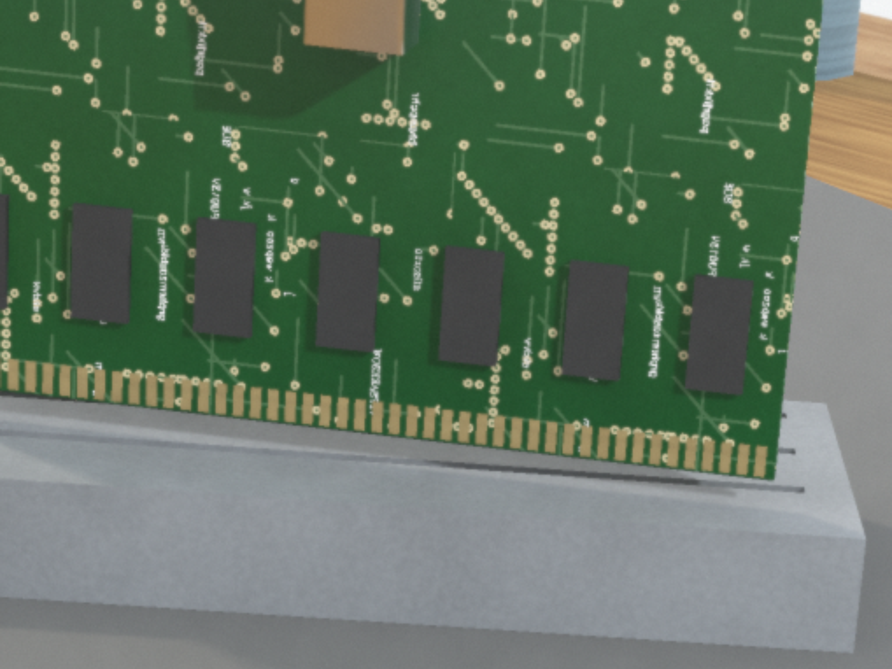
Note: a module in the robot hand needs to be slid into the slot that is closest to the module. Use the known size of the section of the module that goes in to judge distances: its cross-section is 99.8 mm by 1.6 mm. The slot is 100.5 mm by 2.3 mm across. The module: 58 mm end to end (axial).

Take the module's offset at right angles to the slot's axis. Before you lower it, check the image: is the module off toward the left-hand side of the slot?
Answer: Yes

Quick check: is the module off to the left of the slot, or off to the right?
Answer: It's off to the left.
